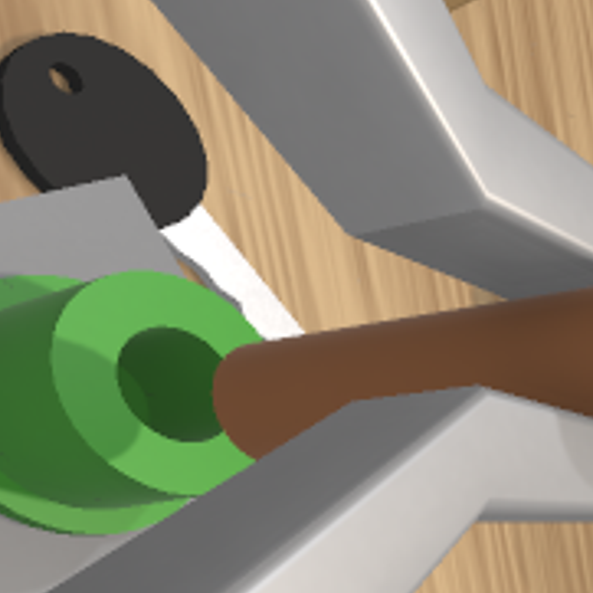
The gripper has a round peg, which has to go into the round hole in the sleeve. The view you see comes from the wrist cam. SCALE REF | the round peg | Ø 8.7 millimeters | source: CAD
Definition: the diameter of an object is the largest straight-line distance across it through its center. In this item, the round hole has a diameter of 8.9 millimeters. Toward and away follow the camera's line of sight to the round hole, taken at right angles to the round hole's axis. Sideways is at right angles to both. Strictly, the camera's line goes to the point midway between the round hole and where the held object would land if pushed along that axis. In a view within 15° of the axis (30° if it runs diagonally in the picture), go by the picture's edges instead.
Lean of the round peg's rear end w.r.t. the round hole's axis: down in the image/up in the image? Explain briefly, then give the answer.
Tip at [267, 406]
20 mm back along its center line: [480, 378]
If it were straight, that would be at [469, 366]
The difference has a component of 14.8 px down in the image
At about 16.79 px/mm, that's 14.8 / 16.79 = 0.9 mm
Its rear end leans asin(0.9 / 20) = 3° that way, so its tip points up in the image
Answer: Down
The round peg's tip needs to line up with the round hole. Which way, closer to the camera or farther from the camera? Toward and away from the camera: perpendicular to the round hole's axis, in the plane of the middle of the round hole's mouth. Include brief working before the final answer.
Tip at [267, 406], round hole at [179, 385]
Gap along the axis ≈ 13.6 mm
Pushed straight in, it lands at [154, 429]
Its miss has a component of 42.3 px closer to the camera
Scale that way ≈ 12.92 px/mm
Offset = 42.3 / 12.92 = 3.3 mm
Answer: Farther
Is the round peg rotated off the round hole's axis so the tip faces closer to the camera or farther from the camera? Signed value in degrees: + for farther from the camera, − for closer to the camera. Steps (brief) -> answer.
If it were straight, the round peg would be seen about 35° from end-on
It's seen about 37° from end-on
Its rear end leans 37 - 35 = 2° farther from the camera, so its tip points closer to the camera
Answer: -2
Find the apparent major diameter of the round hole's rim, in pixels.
133
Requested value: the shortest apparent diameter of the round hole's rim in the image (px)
103
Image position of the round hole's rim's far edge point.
[232, 374]
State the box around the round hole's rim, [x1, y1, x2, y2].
[116, 326, 237, 442]
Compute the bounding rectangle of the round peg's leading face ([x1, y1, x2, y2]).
[215, 353, 314, 458]
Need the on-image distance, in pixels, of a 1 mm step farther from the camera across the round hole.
12.6
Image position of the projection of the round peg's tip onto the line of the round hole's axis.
[292, 359]
